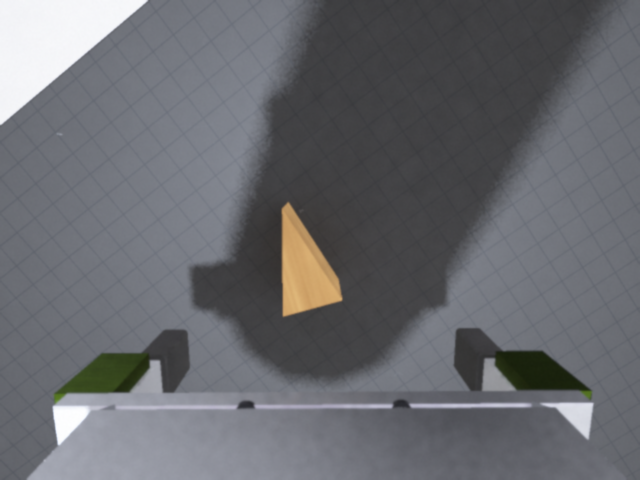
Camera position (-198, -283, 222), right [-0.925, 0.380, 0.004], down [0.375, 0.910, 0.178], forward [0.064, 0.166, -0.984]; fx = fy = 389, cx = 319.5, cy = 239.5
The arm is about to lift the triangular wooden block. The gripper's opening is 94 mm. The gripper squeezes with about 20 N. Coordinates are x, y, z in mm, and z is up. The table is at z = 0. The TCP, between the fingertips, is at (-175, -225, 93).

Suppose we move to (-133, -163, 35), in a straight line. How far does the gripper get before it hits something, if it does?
All the way

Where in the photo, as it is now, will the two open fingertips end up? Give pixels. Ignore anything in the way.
(204, 428) and (379, 427)

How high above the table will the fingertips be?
35 mm

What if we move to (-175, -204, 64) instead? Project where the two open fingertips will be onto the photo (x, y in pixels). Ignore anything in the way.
(232, 359) and (446, 358)

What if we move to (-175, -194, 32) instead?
(253, 347) and (433, 346)

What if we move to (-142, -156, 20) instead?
(231, 415) and (394, 414)

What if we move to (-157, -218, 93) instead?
(151, 384) and (412, 382)
